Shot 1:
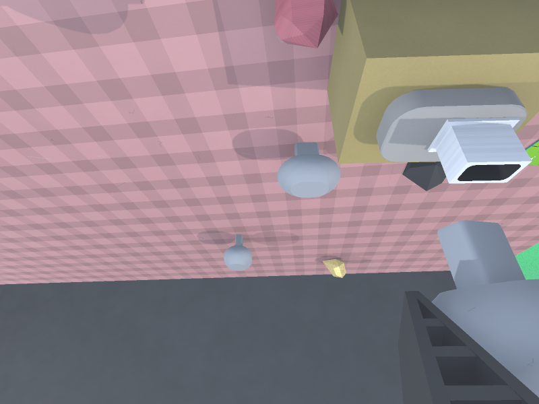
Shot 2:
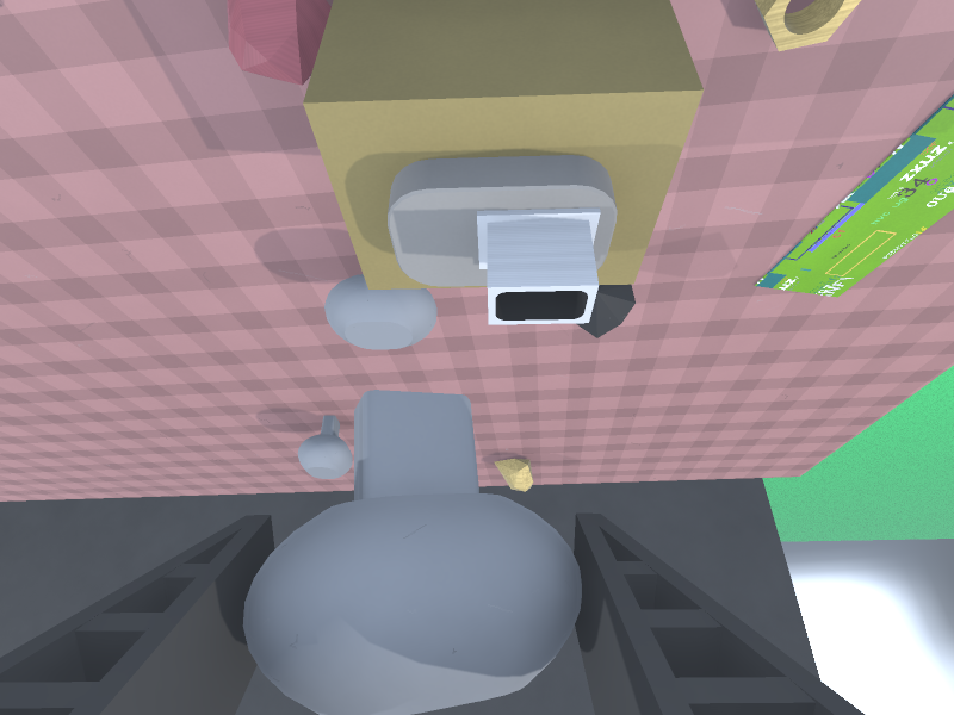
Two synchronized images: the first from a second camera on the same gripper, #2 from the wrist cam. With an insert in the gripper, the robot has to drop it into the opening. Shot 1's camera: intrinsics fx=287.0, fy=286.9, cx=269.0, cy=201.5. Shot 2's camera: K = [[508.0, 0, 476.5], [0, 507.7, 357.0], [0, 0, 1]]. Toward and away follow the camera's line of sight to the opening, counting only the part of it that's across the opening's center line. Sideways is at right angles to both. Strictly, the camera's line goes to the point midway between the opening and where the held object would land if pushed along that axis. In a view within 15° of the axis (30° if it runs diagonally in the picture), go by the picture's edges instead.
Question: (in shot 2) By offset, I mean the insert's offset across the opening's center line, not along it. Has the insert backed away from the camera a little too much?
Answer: No

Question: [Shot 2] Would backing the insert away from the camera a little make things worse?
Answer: No

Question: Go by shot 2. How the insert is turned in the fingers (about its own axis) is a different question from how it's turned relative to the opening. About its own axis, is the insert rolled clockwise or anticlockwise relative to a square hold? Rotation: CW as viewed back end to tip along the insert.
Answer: clockwise

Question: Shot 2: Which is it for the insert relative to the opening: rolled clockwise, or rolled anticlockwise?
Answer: clockwise

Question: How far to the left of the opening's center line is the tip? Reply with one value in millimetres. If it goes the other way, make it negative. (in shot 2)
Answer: +22.5

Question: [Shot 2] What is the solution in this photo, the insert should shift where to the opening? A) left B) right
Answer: B

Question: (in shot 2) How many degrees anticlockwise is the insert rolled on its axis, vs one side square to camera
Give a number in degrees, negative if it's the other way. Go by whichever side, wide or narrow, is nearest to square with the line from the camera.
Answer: -17

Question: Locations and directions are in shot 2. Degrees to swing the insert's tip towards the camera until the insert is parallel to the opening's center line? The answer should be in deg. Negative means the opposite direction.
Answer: -6

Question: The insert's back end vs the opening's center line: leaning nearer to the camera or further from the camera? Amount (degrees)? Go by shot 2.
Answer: further, 6°
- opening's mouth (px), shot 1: (488, 173)
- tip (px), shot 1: (467, 226)
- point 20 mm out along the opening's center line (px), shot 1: (512, 223)
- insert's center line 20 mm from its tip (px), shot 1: (498, 303)
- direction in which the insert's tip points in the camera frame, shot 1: [-0.10, -0.91, 0.41]
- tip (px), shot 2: (412, 401)
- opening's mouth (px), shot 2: (540, 306)
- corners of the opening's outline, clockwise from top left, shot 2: (495, 292), (589, 290), (582, 319), (495, 320)
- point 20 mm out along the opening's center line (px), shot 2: (547, 396)
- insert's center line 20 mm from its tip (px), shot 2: (419, 536)
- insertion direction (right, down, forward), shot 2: [0.00, -0.86, 0.51]
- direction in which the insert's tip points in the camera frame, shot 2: [-0.10, -0.91, 0.41]
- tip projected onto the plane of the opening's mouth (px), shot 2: (422, 271)
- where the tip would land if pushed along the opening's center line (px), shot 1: (439, 153)

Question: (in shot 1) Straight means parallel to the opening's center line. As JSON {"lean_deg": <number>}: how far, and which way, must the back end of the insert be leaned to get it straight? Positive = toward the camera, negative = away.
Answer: {"lean_deg": 8}

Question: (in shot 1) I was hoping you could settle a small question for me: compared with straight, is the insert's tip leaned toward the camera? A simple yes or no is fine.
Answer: Yes
